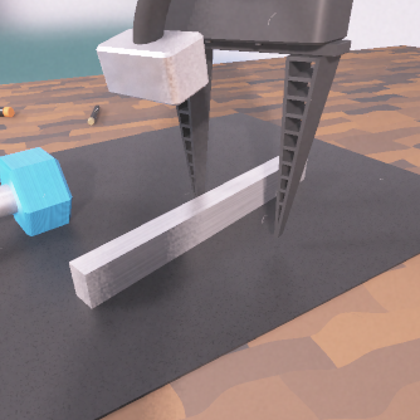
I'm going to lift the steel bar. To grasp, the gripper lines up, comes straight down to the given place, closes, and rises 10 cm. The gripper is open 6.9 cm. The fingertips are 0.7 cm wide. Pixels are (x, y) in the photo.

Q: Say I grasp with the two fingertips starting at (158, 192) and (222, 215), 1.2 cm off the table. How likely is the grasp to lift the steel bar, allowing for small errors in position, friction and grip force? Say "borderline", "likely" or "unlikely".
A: borderline
